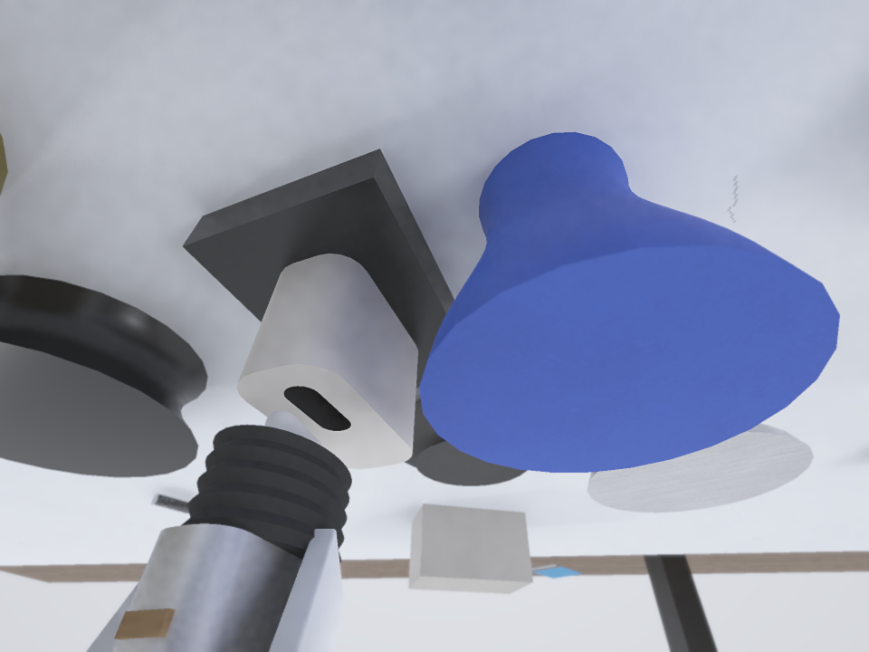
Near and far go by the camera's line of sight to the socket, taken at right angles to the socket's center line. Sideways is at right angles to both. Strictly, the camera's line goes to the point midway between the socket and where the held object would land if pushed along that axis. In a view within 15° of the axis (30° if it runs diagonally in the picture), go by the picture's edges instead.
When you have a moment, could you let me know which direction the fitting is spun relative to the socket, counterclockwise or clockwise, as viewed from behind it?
Clockwise

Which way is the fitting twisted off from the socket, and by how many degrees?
Clockwise, 7°

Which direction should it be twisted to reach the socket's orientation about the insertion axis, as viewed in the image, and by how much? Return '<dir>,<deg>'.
counterclockwise,7

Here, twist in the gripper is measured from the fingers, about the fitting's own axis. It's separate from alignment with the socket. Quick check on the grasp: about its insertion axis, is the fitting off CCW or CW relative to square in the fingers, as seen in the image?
CCW

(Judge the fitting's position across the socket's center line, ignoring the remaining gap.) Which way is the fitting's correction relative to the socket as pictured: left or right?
Right

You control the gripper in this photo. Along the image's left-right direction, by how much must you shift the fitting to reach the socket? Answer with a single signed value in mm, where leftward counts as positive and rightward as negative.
-3.1 mm

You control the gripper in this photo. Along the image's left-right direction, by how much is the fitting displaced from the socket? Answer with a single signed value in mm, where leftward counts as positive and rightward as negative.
+3.1 mm
